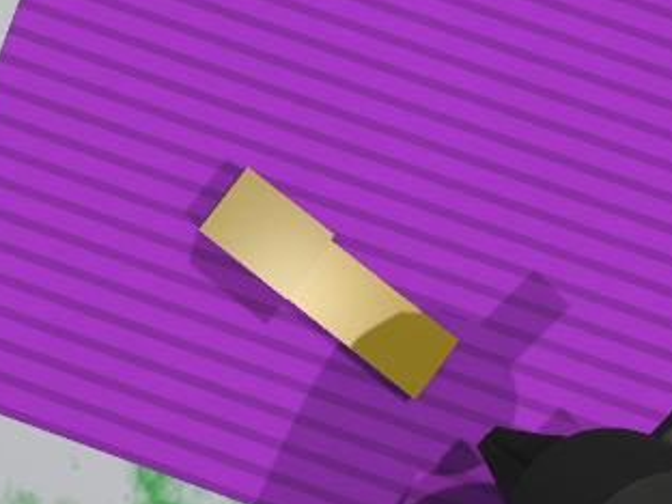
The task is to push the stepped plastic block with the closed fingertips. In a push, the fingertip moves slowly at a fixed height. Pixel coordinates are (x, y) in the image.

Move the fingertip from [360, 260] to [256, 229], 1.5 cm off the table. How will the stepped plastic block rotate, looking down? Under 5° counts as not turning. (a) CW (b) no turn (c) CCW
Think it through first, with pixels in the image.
In the image, it goes mostly left.
The center of mass is at [294, 257].
The push's line passes above the center of mass.
Pushing left, above the center of mass, turns it counterclockwise.
Answer: c
